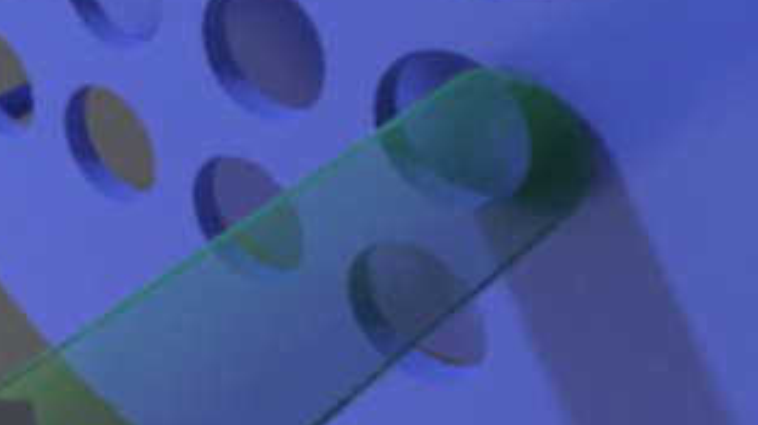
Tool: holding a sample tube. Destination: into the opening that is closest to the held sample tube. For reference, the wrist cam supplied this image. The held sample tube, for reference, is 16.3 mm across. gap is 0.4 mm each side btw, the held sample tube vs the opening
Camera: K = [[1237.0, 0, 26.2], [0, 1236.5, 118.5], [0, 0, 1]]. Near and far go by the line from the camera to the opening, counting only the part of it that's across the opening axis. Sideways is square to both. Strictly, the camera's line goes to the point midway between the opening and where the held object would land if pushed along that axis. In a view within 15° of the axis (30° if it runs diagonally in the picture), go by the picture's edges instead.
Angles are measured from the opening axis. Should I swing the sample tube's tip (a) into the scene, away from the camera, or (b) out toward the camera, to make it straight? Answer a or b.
a
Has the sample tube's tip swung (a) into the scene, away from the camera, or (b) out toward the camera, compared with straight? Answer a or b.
b
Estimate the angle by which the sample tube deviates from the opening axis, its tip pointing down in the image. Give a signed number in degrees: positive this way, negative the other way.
-1
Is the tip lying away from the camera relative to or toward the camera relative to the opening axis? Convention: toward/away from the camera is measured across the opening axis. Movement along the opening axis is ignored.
Toward
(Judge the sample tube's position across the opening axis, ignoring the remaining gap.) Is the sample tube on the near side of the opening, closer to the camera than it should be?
Yes
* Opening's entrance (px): (447, 130)
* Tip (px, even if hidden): (515, 143)
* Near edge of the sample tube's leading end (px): (570, 107)
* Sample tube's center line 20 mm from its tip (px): (387, 239)
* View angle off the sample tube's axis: 41°
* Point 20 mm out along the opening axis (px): (323, 213)
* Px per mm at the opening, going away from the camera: 8.1
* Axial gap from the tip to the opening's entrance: 0.5 mm
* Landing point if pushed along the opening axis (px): (518, 141)
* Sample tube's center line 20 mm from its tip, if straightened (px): (392, 231)
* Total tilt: 3°
